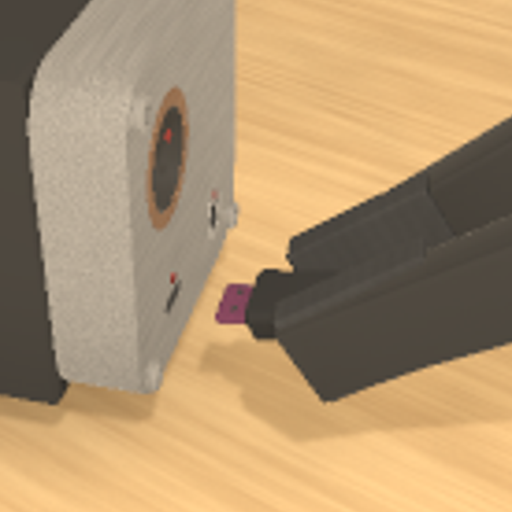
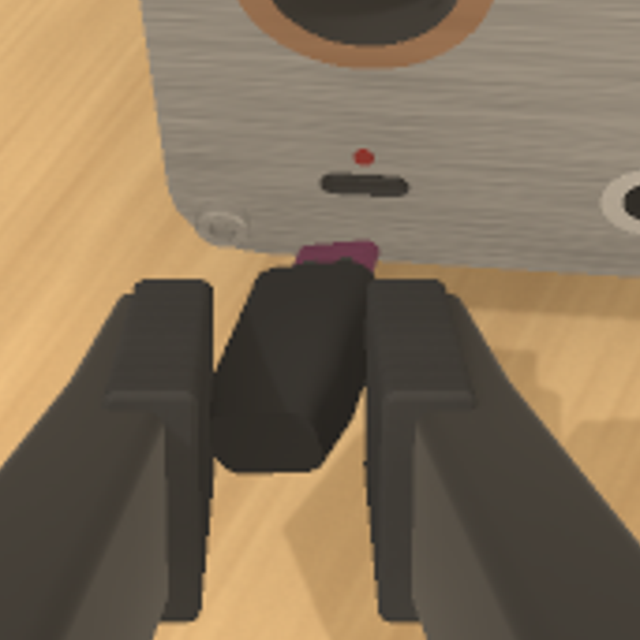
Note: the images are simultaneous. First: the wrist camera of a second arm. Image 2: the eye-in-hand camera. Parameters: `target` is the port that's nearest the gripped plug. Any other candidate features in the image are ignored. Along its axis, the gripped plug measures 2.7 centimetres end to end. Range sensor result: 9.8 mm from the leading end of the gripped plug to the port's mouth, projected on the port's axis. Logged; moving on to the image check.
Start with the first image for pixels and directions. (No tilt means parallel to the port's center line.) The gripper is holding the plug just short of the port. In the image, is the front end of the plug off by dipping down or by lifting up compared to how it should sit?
down

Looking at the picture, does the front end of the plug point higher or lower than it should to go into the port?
lower

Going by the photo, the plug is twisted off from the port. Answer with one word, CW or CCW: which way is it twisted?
CCW

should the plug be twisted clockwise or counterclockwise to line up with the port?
clockwise

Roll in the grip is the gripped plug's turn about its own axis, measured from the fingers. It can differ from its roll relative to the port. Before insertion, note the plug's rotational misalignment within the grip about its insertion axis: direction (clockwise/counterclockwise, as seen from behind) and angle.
Counterclockwise, 17°

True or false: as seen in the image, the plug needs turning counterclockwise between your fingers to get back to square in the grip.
False

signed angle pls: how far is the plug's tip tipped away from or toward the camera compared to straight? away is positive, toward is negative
+15°

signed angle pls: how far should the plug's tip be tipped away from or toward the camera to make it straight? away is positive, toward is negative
-15°

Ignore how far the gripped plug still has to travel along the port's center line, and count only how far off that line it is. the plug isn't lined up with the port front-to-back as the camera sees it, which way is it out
forward, toward the camera

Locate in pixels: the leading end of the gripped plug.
(222, 303)

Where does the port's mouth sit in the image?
(173, 297)

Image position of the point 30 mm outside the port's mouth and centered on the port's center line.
(335, 322)

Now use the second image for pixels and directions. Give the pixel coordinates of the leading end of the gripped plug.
(339, 251)

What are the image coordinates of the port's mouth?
(364, 185)

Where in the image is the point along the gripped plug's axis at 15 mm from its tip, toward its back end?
(300, 350)

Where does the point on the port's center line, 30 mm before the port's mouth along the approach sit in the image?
(335, 439)

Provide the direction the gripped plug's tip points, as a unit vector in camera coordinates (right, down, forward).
[0.25, -0.58, 0.78]

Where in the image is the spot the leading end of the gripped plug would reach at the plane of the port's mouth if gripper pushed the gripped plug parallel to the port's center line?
(348, 174)

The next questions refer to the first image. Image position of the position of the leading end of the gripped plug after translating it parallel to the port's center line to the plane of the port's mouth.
(170, 295)
